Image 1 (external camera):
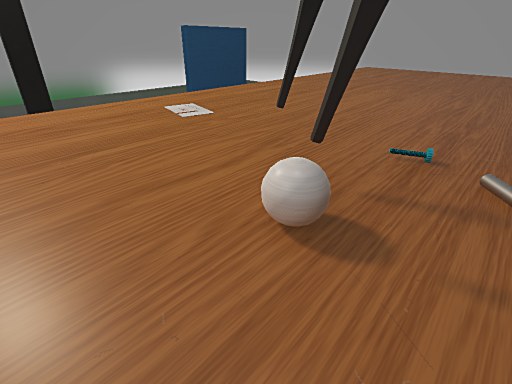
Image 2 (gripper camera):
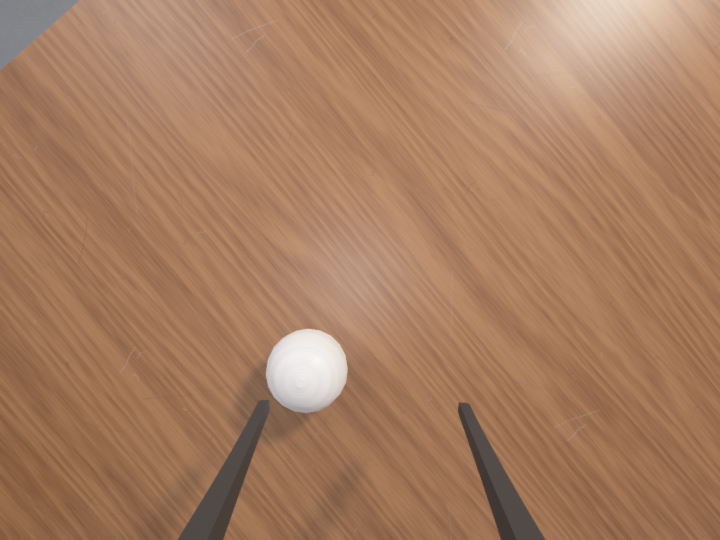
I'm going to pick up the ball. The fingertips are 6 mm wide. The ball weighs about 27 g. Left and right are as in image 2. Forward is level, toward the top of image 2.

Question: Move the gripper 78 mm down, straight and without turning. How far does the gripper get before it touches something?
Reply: About 19 mm
